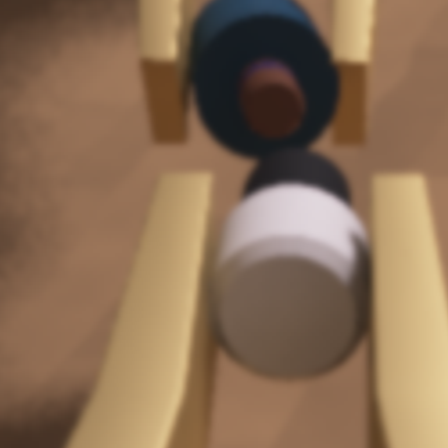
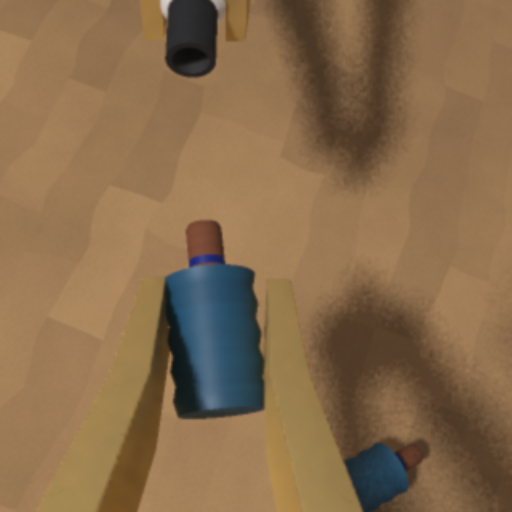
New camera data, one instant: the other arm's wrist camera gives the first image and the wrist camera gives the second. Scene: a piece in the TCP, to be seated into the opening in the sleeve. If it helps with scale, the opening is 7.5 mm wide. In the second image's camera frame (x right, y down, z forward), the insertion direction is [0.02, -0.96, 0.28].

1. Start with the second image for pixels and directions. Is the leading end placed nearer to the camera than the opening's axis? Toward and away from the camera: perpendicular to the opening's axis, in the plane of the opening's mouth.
no
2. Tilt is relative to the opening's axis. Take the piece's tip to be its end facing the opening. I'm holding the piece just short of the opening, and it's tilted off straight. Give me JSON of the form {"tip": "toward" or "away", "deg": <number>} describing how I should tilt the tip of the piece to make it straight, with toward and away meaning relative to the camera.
{"tip": "away", "deg": 6.1}
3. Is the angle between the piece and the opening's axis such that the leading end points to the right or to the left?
left
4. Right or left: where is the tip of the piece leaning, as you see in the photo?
left
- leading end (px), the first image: (274, 109)
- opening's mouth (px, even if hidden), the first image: (296, 199)
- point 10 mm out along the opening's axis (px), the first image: (299, 160)
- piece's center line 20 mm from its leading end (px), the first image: (260, 72)
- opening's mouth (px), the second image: (190, 60)
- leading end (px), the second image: (203, 225)
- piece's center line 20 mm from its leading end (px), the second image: (213, 327)
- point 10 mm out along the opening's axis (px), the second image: (188, 103)
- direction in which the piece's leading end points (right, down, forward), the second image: [-0.10, -0.98, 0.16]
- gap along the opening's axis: 34.6 mm
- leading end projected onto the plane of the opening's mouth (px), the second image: (208, 72)
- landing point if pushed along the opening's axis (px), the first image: (259, 234)
